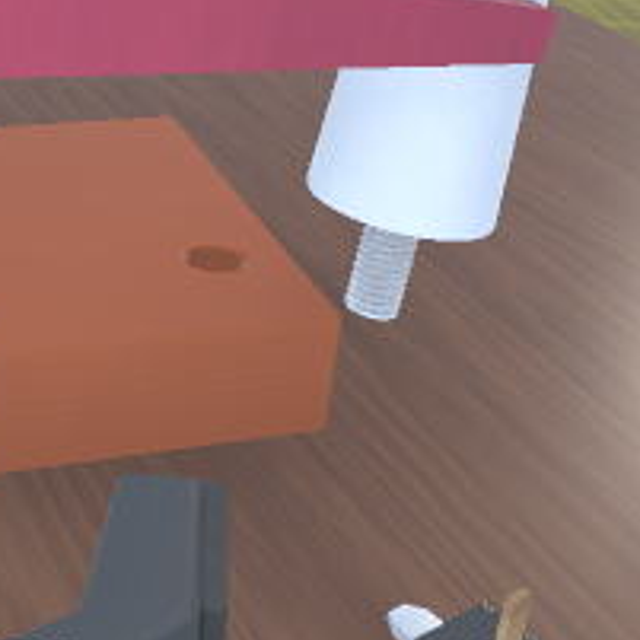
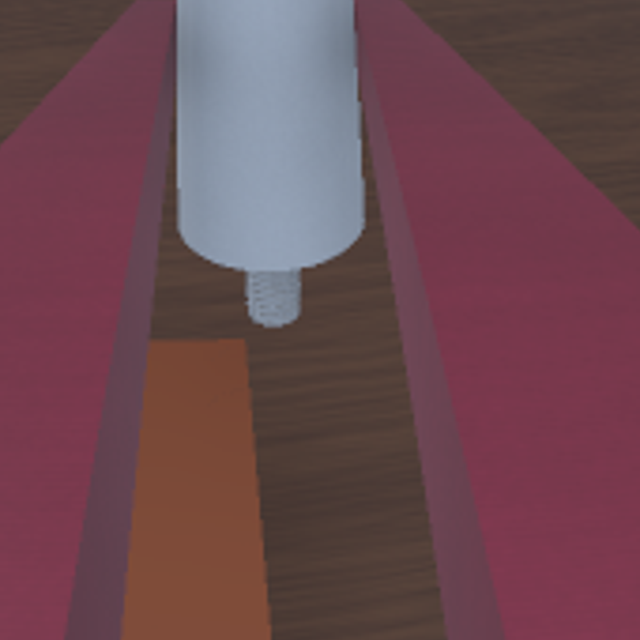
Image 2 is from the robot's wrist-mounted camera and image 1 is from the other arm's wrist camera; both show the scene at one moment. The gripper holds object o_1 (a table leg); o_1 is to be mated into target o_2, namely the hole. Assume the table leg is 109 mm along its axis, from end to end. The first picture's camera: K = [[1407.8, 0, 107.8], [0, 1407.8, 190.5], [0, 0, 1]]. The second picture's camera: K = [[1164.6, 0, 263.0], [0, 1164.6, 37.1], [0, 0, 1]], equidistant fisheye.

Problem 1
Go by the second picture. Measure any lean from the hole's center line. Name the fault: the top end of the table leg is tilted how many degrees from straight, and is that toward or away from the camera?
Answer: 8 degrees away from the camera
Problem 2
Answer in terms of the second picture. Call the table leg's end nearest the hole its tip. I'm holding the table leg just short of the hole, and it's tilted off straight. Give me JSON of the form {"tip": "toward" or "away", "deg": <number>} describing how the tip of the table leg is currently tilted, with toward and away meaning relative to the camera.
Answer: {"tip": "toward", "deg": 8}
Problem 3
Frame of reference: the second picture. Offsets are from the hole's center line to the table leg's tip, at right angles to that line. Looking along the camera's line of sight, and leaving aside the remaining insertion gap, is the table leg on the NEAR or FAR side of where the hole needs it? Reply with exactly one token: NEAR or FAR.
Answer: FAR
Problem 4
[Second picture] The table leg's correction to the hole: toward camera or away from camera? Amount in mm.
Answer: Toward camera, 14 mm.
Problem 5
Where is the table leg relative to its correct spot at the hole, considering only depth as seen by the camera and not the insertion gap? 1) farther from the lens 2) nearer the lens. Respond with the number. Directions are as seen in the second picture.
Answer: 1
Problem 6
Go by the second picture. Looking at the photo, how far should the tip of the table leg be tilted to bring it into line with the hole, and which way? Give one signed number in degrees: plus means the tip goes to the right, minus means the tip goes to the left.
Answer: -2°
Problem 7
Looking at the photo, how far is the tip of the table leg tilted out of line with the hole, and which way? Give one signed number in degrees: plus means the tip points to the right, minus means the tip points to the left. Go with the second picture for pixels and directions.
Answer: 2°
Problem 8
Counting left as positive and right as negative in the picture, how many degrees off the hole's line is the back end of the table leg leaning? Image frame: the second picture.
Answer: 2°
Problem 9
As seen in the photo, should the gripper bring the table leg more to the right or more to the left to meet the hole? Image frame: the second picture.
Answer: It should bring it more to the left.
